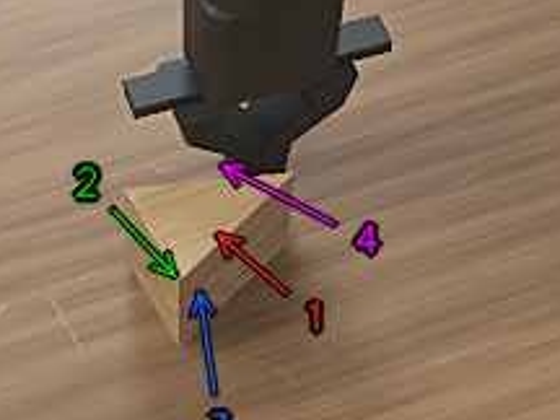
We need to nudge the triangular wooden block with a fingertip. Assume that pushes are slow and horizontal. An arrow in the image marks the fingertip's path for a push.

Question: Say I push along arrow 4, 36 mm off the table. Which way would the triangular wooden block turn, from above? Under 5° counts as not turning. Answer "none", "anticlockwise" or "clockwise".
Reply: anticlockwise

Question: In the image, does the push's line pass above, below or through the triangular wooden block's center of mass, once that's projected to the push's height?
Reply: Above it

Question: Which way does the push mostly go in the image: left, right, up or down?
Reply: left

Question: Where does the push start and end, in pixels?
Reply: From (334, 224) to (223, 166)
